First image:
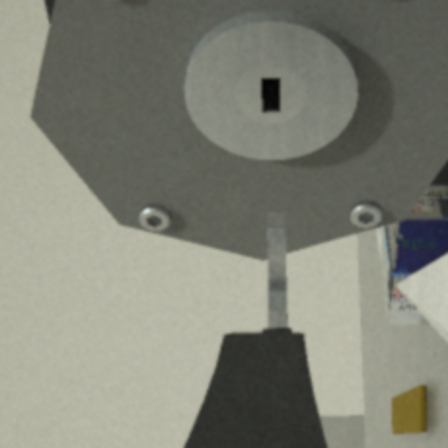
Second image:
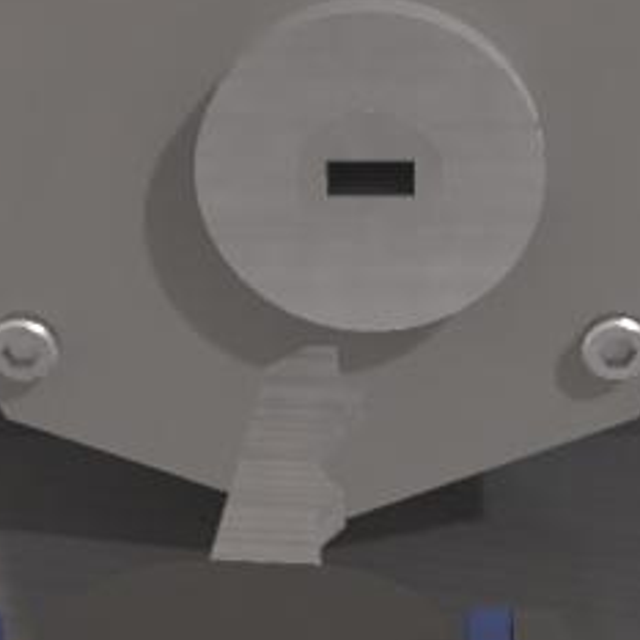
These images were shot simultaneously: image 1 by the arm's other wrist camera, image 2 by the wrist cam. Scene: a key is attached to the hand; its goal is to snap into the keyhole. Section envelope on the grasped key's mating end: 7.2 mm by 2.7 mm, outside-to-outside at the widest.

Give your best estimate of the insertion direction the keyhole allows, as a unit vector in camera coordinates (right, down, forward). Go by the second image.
[-0.01, -0.41, 0.91]

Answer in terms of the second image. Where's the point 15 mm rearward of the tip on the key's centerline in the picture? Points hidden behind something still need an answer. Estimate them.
x=293, y=486

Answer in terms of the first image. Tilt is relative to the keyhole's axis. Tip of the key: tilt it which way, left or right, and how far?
2° to the right

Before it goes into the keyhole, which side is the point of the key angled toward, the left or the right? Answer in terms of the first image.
It's angled toward the left.

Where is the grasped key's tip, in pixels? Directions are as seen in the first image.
x=276, y=216

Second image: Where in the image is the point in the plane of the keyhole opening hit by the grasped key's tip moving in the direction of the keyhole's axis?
x=341, y=194

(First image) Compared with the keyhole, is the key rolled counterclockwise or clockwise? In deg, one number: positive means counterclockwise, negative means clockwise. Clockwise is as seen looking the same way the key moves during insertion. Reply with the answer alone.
0

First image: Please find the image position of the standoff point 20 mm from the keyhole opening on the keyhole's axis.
x=267, y=165

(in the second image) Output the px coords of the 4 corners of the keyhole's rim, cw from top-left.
x=325, y=160, x=414, y=160, x=414, y=196, x=326, y=196

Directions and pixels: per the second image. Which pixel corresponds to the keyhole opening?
x=370, y=178

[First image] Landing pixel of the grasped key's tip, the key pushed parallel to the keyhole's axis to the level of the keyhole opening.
x=279, y=106

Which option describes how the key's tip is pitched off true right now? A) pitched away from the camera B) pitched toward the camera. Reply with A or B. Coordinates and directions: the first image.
B

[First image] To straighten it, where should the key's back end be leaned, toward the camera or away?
It should be leaned toward the camera.

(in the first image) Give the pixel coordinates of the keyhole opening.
x=270, y=95

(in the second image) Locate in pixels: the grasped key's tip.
x=322, y=362

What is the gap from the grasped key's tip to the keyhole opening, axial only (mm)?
29.4 mm

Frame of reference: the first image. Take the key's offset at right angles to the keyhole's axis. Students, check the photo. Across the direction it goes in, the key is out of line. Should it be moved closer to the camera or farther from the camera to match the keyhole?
Closer

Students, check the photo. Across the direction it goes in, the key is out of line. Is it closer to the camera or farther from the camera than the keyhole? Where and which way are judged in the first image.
Farther

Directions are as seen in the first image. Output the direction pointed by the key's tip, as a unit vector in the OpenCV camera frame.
[-0.05, -0.87, 0.48]

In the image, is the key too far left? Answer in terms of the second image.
Yes

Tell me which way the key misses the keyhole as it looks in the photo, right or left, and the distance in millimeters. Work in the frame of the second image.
Left, 2.4 millimeters
